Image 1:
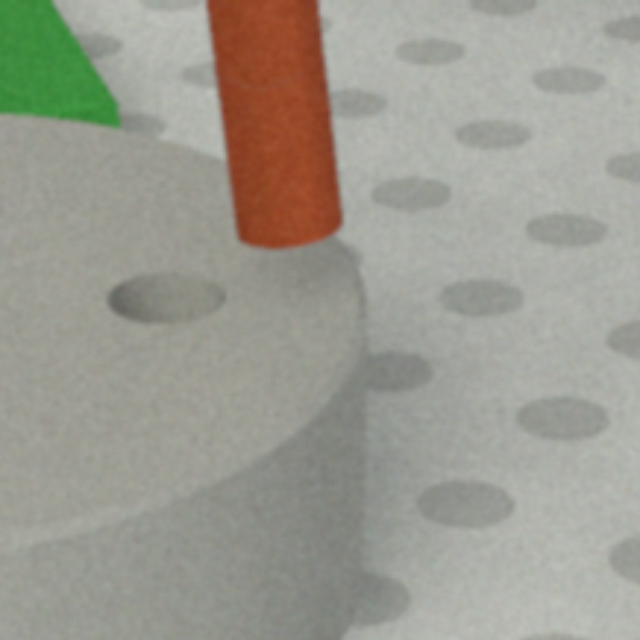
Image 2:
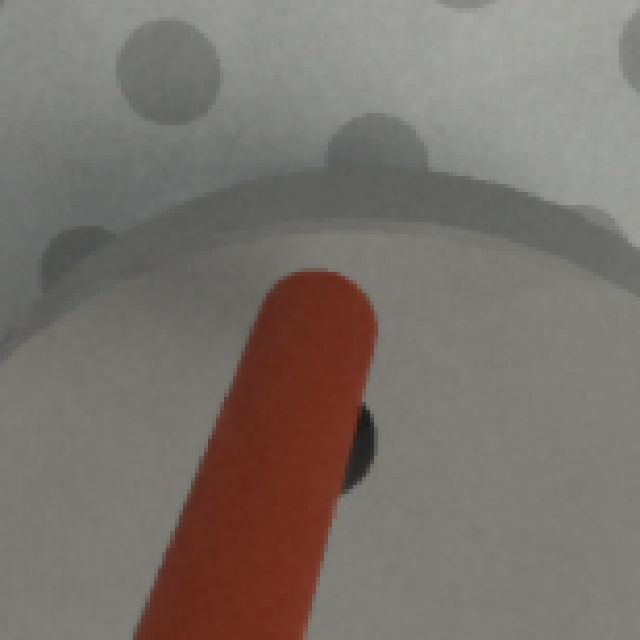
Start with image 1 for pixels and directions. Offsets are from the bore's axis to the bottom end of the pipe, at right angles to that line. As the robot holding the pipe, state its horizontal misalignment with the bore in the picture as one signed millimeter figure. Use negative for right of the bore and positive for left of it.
-12.0 mm

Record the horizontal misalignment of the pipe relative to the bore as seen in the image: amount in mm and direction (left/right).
12.0 mm right

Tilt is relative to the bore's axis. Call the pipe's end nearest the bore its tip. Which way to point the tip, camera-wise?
Away from the camera.

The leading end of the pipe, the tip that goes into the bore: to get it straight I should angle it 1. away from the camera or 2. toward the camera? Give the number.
1

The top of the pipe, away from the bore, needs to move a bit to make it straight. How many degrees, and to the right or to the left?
7° to the right

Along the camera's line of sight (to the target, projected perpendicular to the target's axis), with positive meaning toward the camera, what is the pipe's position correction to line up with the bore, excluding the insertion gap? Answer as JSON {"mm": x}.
{"mm": -3.4}

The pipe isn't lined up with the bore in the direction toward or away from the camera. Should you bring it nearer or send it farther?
Farther
